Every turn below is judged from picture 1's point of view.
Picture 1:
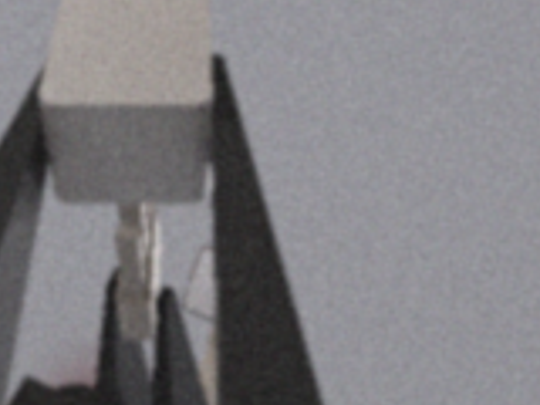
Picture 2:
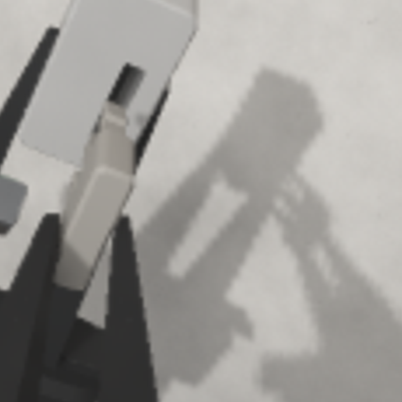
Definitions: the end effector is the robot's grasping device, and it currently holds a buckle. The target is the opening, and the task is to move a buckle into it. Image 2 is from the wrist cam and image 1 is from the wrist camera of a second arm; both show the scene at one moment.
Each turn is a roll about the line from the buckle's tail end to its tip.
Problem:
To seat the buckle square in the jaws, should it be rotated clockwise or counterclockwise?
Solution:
Clockwise
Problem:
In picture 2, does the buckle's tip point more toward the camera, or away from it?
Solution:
Away
